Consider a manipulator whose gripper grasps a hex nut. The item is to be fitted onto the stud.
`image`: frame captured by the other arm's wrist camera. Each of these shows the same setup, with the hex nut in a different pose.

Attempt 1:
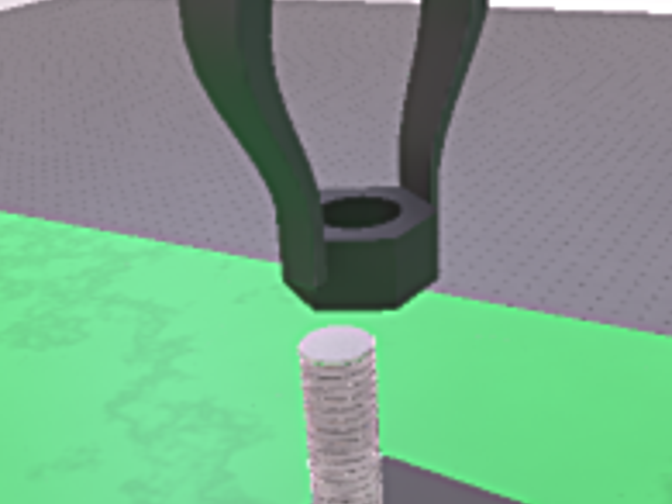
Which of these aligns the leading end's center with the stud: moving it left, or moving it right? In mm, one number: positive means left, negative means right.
7.8

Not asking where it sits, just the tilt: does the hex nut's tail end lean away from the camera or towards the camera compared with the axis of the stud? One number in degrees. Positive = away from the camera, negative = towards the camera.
0
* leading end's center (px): (360, 281)
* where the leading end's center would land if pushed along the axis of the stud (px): (363, 351)
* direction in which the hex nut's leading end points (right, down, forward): [0.06, 0.83, 0.55]

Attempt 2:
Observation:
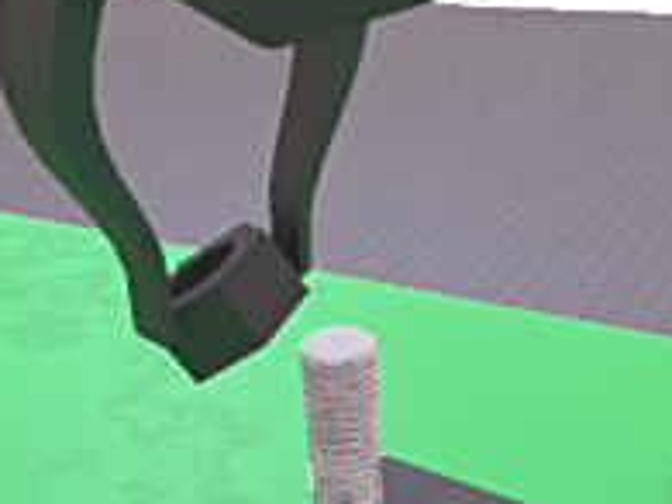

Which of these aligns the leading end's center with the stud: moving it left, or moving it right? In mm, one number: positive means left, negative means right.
-25.9

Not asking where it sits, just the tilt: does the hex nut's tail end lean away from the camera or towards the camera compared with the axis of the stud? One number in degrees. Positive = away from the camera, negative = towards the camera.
5
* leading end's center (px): (244, 330)
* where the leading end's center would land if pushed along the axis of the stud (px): (251, 385)
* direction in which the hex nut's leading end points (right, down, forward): [0.56, 0.71, 0.43]

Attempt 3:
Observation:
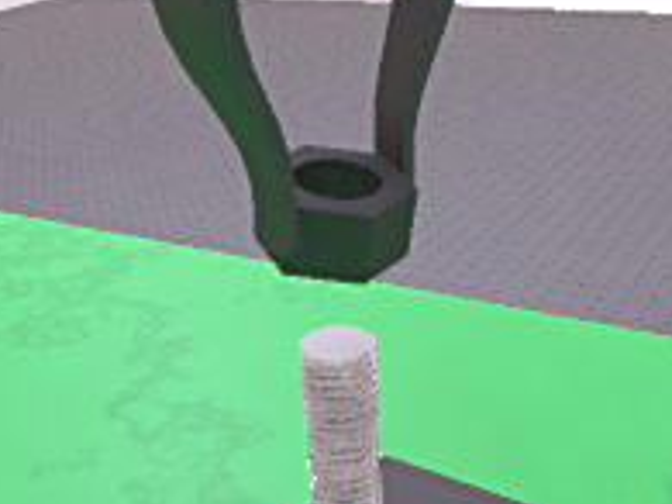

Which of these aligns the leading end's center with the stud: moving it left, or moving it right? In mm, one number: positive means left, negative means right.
0.0

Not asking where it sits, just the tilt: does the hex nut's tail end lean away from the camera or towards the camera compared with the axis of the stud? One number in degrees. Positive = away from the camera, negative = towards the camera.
-7
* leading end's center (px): (330, 245)
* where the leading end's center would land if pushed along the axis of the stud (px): (336, 342)
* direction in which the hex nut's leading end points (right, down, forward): [-0.09, 0.76, 0.64]

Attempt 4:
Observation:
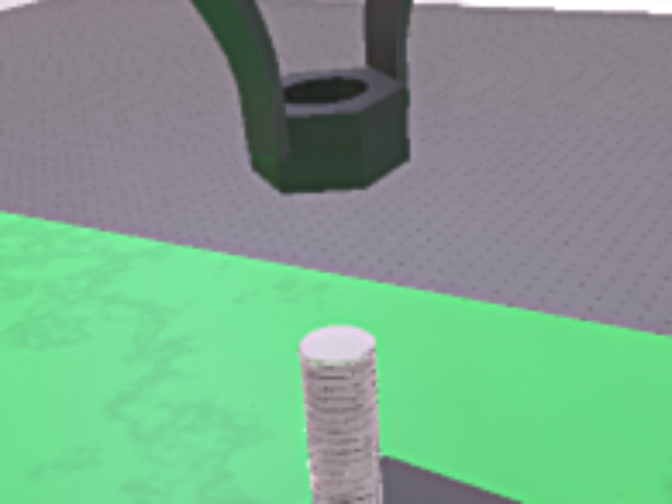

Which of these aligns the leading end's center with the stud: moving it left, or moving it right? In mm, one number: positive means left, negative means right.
1.4

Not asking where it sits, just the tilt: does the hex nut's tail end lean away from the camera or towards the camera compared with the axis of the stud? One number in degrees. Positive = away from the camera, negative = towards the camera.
-2
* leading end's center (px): (330, 165)
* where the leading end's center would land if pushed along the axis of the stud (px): (340, 331)
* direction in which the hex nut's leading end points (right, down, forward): [0.10, 0.81, 0.58]

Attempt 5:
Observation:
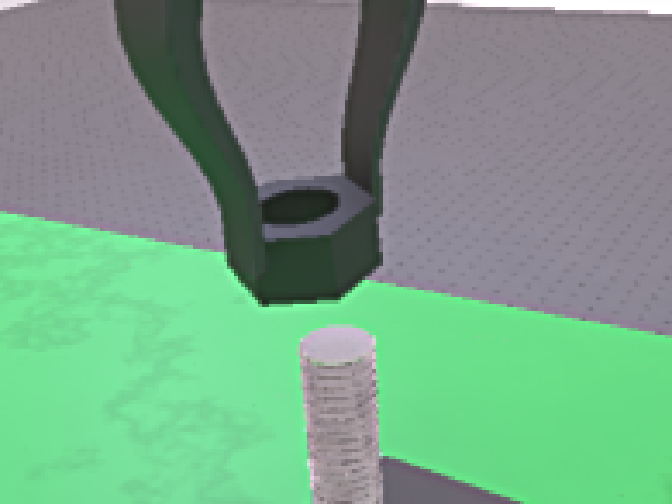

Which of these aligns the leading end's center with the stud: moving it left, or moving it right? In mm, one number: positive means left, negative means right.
-7.0

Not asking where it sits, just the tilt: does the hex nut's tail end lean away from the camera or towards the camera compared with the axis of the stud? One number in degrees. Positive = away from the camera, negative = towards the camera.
-4
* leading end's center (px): (307, 270)
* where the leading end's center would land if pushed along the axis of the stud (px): (312, 334)
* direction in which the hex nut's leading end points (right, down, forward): [0.13, 0.78, 0.61]

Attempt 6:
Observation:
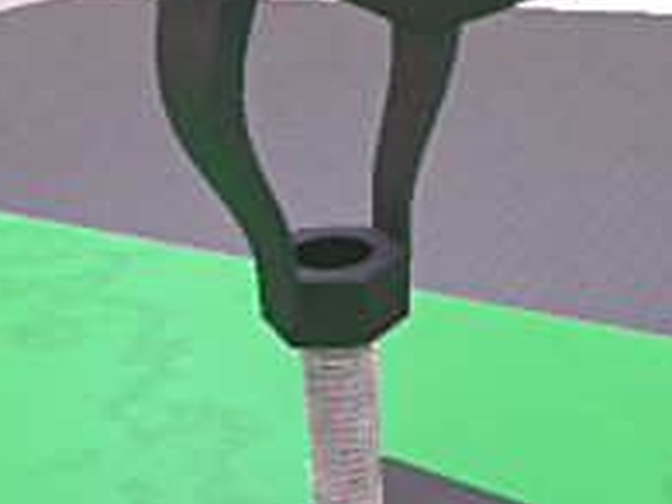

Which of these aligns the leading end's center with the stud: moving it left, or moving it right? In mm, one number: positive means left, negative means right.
0.0

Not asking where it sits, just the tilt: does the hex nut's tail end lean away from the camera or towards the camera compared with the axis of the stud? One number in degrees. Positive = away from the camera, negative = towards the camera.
0
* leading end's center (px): (335, 316)
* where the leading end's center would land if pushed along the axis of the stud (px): (336, 342)
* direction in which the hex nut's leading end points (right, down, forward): [0.06, 0.83, 0.55]

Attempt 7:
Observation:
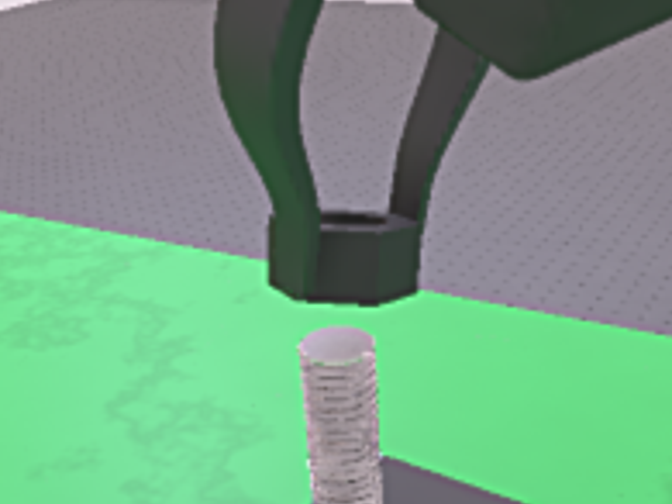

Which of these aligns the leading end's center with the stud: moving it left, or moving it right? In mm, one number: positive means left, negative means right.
2.5

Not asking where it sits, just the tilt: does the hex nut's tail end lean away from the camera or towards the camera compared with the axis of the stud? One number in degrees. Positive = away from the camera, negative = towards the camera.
12
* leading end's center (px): (341, 289)
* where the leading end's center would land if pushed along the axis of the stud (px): (344, 338)
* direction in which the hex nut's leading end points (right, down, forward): [-0.05, 0.93, 0.36]

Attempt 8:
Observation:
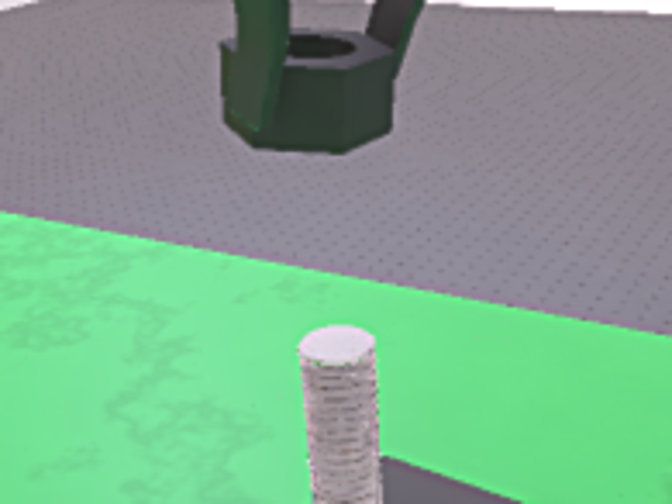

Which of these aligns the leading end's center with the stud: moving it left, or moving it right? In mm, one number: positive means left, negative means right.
-4.2

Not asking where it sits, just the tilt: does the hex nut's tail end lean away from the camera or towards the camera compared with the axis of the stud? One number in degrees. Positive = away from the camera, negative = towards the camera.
-2
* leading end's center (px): (306, 128)
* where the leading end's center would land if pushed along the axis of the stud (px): (323, 347)
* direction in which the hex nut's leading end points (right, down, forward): [-0.03, 0.82, 0.57]
